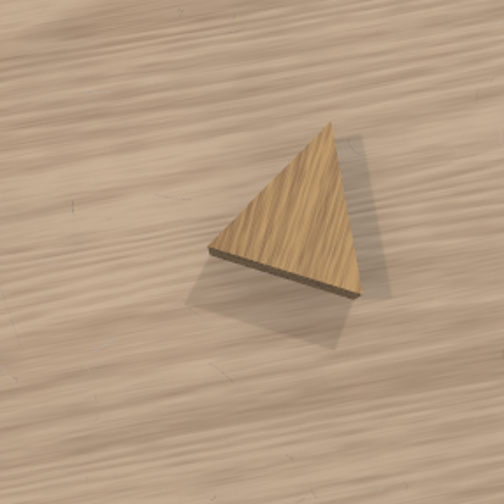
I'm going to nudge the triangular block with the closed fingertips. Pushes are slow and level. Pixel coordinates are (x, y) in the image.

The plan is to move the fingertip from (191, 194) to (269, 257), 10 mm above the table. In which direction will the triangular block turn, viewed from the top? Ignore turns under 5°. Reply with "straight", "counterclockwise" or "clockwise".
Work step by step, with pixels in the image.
In the image, it goes mostly right.
The center of mass is at (298, 225).
The push's line passes below the center of mass.
Pushing right, below the center of mass, turns it counterclockwise.
Answer: counterclockwise
